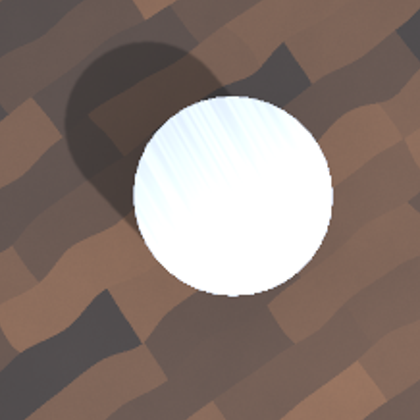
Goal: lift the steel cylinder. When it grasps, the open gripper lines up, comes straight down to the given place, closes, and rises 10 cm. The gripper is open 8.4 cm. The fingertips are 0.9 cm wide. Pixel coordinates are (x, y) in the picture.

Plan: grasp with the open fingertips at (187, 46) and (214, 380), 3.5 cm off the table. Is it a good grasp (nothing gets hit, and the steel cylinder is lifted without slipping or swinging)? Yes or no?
Yes
